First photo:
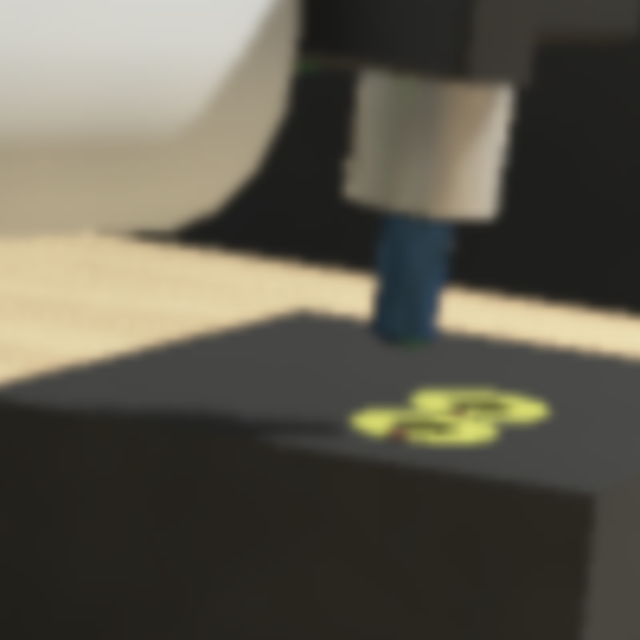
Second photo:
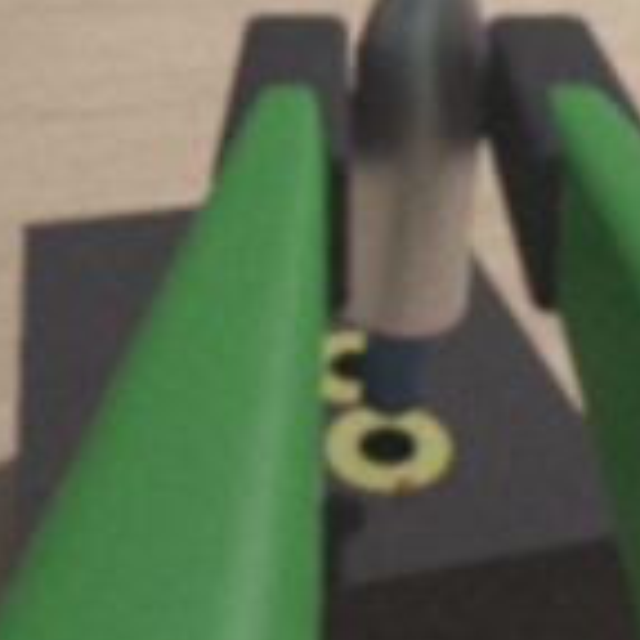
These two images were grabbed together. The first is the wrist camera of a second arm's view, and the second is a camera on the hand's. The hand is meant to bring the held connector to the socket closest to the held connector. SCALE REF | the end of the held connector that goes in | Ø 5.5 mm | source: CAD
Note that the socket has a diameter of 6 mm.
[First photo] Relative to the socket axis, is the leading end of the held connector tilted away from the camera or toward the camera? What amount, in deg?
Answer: away, 2.6°

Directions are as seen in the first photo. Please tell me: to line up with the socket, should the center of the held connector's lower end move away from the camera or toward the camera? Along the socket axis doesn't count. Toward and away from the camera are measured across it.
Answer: away

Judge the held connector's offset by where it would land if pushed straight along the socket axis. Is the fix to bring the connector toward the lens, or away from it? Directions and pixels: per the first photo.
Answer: Away from the lens, 3.1 mm.

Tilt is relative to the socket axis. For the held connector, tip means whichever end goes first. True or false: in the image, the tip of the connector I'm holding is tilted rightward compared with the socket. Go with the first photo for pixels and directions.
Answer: False

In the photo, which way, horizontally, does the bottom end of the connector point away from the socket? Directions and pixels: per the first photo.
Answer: Left

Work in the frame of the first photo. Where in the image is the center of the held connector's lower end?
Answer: [401, 341]

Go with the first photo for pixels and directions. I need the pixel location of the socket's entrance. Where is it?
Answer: [424, 426]

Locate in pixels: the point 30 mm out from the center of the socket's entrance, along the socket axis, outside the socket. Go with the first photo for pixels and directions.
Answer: [454, 45]

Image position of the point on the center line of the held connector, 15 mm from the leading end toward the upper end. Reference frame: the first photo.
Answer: [427, 151]

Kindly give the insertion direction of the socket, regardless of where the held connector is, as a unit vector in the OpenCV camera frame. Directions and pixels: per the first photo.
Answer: [-0.09, 0.95, 0.31]

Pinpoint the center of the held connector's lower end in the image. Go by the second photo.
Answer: [388, 406]

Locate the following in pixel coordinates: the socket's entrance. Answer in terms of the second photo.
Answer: [387, 446]

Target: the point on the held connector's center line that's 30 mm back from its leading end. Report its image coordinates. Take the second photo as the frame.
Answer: [418, 95]

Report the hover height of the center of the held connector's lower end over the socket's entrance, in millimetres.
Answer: 7.2 mm

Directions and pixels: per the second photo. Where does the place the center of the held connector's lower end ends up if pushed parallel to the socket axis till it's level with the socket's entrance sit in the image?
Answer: [387, 475]

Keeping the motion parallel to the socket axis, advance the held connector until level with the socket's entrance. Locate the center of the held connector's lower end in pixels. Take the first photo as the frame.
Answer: [394, 431]

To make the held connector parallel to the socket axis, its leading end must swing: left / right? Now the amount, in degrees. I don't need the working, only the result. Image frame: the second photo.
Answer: right, 4.4°

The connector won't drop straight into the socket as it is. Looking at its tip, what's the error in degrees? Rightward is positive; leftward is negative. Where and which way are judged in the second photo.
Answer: -4.4°
